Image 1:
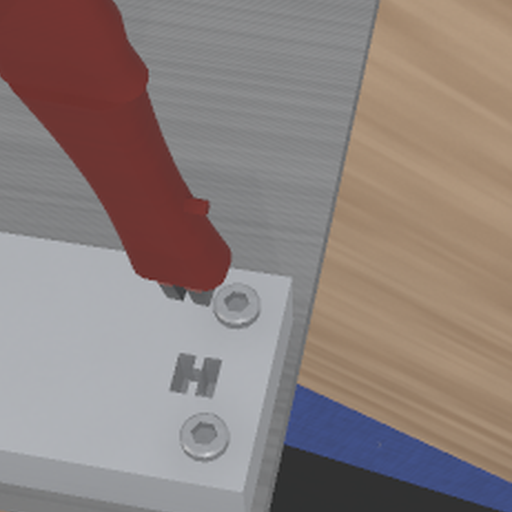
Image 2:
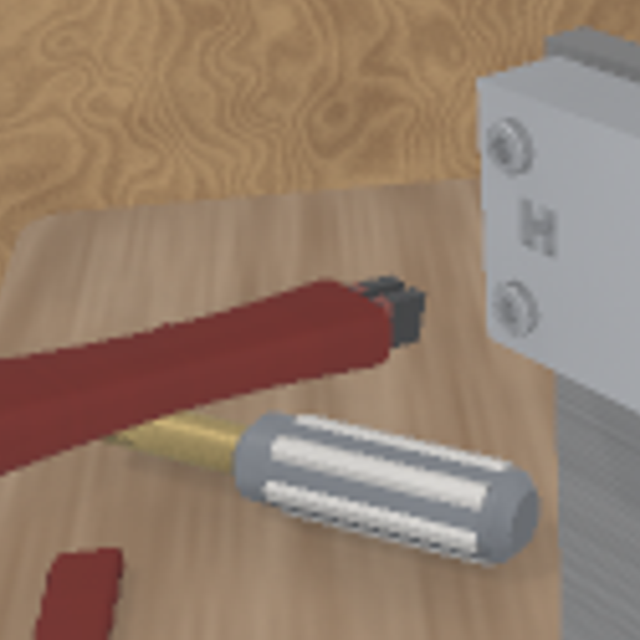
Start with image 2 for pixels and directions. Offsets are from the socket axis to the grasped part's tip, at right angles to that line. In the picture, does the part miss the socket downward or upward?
It misses downward in the picture.
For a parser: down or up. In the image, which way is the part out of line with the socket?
down
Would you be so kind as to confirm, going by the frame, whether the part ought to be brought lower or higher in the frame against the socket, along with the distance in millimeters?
Higher, 2 mm
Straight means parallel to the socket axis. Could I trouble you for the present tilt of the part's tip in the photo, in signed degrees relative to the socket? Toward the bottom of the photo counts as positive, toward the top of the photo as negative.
+6°
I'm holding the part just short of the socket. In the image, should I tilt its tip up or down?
Up
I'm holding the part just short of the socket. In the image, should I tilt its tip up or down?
Up
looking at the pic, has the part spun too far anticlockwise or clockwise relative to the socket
clockwise
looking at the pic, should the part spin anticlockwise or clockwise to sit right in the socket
anticlockwise
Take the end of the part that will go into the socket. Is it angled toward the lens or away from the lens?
Away from the lens
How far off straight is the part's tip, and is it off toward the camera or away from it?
11°, away from the camera
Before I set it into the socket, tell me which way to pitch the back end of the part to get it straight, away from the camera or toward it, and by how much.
Away from the camera by 11°
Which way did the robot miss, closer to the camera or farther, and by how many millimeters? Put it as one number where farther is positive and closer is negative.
+2 mm
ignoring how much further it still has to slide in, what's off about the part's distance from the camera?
it's too far
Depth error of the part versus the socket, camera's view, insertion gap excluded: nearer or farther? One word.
farther
